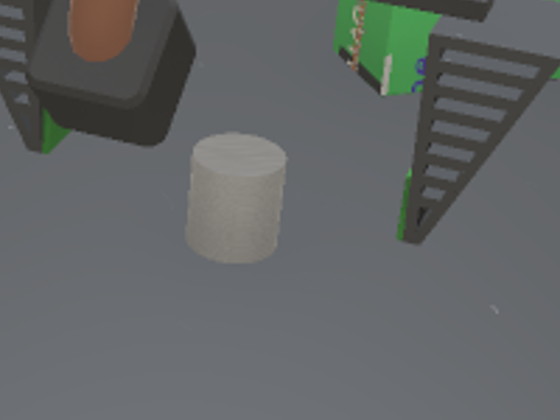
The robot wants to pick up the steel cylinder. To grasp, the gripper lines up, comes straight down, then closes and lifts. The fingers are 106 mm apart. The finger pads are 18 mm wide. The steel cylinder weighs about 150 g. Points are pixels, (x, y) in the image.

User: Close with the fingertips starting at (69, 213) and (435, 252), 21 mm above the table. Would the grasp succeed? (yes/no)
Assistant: no
